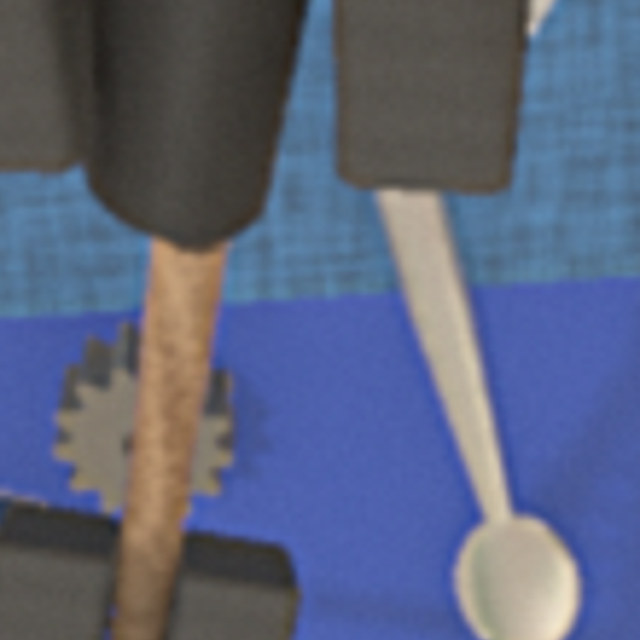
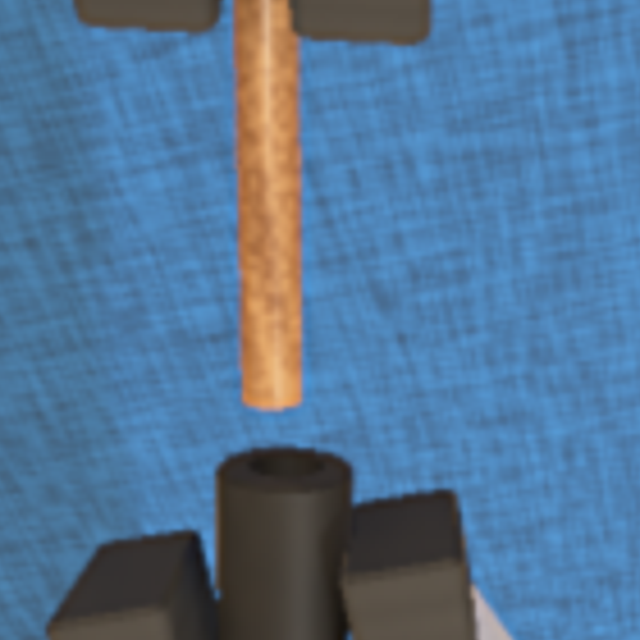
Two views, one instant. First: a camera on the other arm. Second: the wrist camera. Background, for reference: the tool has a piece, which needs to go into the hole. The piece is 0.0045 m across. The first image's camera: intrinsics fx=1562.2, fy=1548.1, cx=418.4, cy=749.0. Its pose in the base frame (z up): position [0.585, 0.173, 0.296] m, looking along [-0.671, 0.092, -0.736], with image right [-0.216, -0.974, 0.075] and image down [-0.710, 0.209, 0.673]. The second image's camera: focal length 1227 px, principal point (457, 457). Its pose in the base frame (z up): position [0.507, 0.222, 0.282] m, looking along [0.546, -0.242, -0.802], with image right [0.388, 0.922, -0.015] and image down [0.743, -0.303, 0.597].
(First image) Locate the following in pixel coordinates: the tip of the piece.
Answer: (192, 229)
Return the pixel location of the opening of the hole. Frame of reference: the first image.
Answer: (177, 182)
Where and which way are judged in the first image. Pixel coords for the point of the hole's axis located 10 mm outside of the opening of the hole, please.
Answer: (159, 309)
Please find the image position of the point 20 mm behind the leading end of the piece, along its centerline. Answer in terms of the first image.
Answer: (162, 452)
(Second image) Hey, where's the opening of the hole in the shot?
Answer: (285, 465)
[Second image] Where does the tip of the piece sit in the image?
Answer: (272, 399)
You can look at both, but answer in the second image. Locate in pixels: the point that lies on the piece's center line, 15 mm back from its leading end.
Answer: (269, 197)
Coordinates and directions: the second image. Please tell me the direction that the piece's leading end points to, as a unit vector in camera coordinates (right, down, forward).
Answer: [-0.04, 0.94, 0.34]
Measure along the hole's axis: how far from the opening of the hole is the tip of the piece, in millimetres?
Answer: 4.6 mm
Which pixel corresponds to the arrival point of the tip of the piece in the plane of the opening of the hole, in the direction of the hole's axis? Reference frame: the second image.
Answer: (271, 458)
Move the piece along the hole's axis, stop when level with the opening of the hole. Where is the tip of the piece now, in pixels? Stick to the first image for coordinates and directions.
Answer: (202, 167)
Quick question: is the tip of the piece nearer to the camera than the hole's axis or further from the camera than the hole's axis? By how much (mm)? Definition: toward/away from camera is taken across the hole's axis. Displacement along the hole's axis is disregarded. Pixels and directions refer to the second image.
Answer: 1.7 mm further
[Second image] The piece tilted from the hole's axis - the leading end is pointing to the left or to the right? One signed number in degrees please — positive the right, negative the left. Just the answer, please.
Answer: 1
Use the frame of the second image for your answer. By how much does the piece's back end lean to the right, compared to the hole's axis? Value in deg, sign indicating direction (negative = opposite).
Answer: -1
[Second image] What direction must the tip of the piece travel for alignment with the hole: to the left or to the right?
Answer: Right
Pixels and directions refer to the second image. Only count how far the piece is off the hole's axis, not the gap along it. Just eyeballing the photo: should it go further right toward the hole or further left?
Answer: It should go further right.
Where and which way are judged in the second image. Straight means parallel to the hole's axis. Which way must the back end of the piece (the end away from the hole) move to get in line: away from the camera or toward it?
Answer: Away from the camera
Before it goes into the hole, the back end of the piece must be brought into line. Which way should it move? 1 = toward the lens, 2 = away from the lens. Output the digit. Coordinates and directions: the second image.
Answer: 2
